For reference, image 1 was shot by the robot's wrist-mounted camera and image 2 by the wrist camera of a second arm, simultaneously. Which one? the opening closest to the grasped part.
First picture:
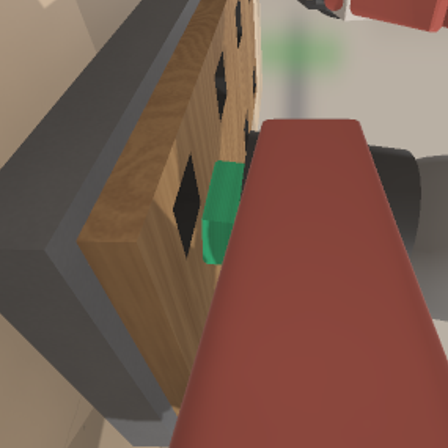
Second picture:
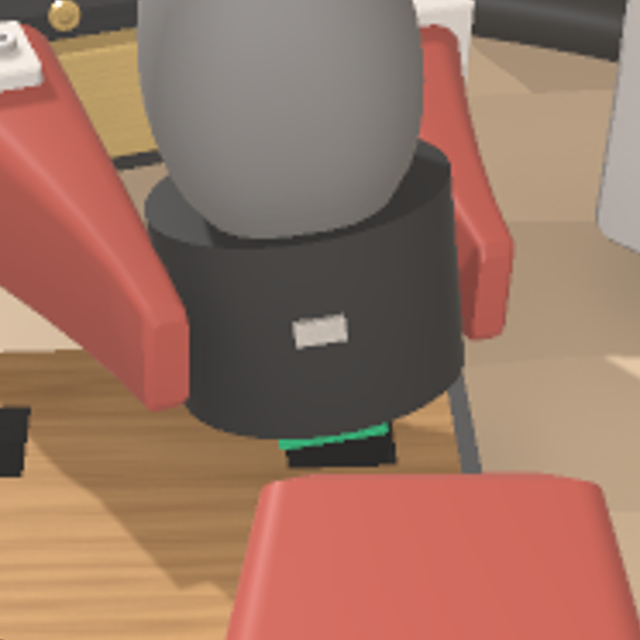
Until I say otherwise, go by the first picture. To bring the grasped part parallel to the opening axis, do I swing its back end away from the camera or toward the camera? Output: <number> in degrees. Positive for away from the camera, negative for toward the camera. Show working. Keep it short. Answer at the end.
If it were straight, the grasped part would be seen about 79° from end-on
It's seen about 84° from end-on
Its back end leans 84 - 79 = 5° away from the camera, so its tip points toward the camera
So: -5
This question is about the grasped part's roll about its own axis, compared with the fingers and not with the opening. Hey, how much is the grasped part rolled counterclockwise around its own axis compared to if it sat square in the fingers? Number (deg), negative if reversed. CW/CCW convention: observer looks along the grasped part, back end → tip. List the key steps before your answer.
Across its tip, its midline runs from [202, 241] to [214, 185]
Square in the fingers, that would run from [202, 245] to [214, 180]
So it's rolled about 16° clockwise
So: -16
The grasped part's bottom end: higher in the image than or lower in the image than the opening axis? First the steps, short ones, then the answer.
Tip at [209, 211], opening at [188, 205]
Gap along the axis ≈ 3.9 mm
Pushed straight in, it lands at [189, 211]
Its miss has a component of 5.7 px down in the image
Scale that way ≈ 4.97 px/mm
Offset = 5.7 / 4.97 = 1.1 mm
So: lower
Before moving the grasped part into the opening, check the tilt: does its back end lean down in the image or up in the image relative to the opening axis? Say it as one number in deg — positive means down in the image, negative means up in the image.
5
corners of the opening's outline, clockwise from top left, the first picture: [190, 151], [200, 202], [186, 260], [172, 209]
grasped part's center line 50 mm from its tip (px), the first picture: [442, 235]
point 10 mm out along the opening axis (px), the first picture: [238, 206]
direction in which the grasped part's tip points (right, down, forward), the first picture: [-0.99, -0.12, -0.09]
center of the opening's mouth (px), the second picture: [339, 431]
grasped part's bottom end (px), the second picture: [328, 409]
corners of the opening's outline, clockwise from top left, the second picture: [283, 398], [388, 395], [397, 465], [287, 468]
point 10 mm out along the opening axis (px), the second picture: [340, 375]
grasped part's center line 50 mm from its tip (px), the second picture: [284, 94]
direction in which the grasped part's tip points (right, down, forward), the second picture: [0.09, 0.75, 0.65]
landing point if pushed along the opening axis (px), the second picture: [327, 431]
